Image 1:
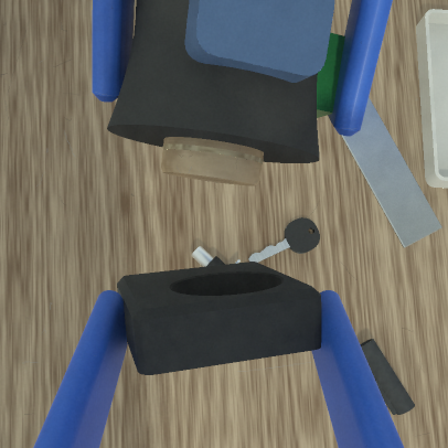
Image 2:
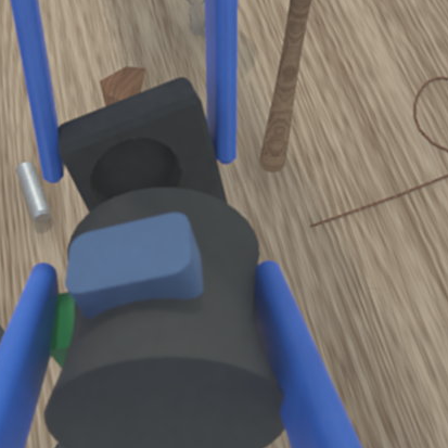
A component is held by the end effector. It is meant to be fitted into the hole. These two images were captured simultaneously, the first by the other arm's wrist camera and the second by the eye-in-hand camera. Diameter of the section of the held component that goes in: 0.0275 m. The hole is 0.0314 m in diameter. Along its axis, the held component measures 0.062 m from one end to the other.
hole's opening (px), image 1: (226, 282)
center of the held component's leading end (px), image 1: (209, 179)
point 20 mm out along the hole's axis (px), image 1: (221, 210)
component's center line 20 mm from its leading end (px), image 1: (219, 104)
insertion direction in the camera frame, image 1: [0.07, 0.97, 0.24]
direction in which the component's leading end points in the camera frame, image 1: [-0.14, 0.98, 0.17]
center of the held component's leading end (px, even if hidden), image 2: (162, 242)
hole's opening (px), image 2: (136, 180)
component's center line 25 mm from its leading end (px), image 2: (164, 304)
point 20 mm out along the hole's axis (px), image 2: (148, 215)
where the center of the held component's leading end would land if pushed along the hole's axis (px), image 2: (145, 190)
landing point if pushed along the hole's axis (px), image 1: (216, 279)

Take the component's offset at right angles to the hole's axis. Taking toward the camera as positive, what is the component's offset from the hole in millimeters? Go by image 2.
-5.4 mm

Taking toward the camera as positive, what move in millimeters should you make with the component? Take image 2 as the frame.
5.4 mm

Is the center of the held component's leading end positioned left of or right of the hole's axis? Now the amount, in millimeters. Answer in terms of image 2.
1.7 mm right

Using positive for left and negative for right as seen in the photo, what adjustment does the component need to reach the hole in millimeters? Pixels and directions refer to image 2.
+1.7 mm

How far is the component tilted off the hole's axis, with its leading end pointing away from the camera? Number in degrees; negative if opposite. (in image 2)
-1

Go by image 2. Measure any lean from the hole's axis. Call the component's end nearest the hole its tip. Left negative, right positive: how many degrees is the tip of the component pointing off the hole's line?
12°

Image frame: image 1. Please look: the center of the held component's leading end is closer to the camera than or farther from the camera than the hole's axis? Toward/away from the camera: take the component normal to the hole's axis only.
farther

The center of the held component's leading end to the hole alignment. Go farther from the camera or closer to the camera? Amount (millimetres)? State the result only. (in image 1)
4.9 mm closer
